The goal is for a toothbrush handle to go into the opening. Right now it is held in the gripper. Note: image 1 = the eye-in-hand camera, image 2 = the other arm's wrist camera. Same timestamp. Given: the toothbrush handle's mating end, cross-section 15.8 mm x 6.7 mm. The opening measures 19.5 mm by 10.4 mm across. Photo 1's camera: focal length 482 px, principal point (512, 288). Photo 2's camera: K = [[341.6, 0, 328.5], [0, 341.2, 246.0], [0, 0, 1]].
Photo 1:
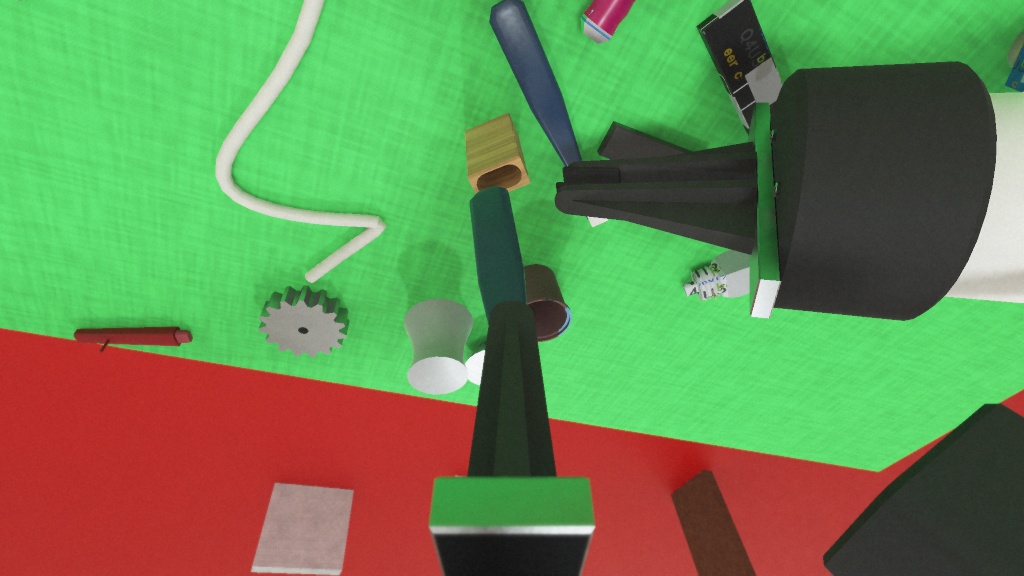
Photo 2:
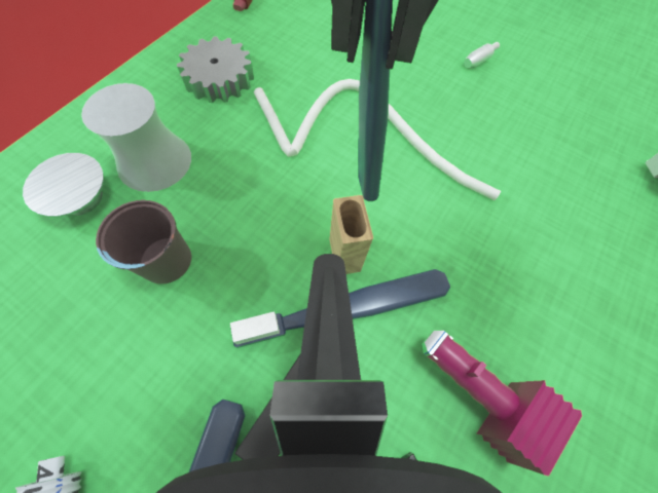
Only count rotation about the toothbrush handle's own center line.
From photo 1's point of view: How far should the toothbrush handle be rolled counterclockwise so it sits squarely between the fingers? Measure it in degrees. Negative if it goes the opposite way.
-21
